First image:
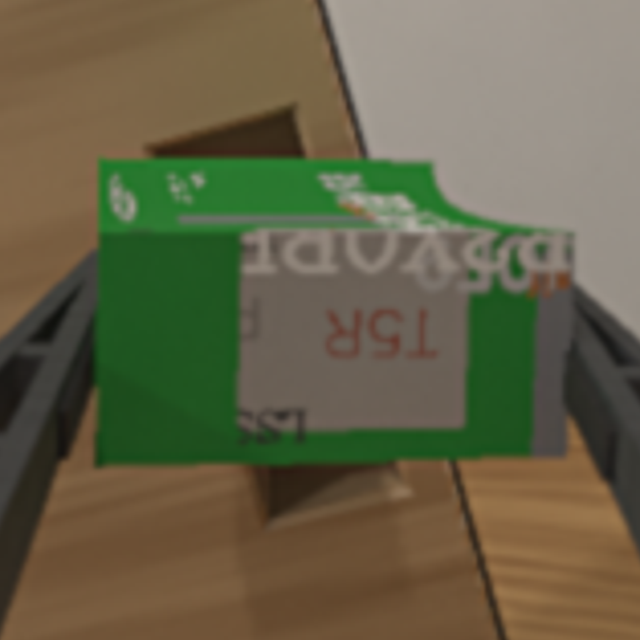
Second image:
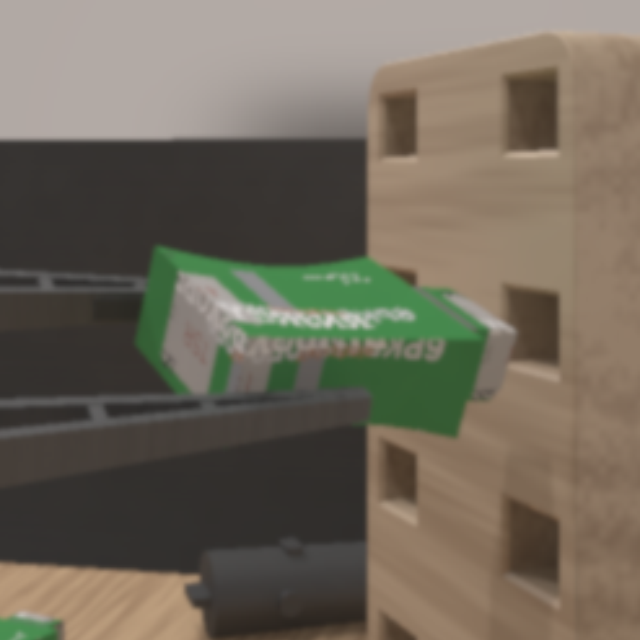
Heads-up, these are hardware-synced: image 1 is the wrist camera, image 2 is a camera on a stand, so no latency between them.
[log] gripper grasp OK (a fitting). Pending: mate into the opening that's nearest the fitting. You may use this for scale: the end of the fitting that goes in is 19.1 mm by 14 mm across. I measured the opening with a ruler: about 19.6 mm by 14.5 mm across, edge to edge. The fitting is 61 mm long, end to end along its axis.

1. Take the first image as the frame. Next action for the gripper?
Tilt the fitting's tail end 8 degrees left and 8 degrees away from the camera, pivoting on its tip. Turn it 18 degrees counterclockwise, as seen from its tail end. Shift the fitting 2.1 mm left and 1.1 mm toward the camera. Then guide it straight in.
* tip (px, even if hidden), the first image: [249, 214]
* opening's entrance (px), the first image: [237, 182]
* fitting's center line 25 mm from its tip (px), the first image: [276, 255]
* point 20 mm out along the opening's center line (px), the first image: [230, 227]
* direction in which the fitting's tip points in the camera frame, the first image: [-0.12, -0.05, 0.99]
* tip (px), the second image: [484, 343]
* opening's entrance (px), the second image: [529, 330]
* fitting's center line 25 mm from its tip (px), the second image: [371, 342]
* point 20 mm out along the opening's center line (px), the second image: [433, 334]
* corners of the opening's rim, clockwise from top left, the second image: [503, 287], [556, 296], [556, 376], [503, 362]
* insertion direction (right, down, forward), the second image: [0.93, 0.01, 0.36]
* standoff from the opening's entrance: 10.2 mm
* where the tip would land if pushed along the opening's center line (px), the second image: [533, 340]
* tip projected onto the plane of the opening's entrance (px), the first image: [251, 192]
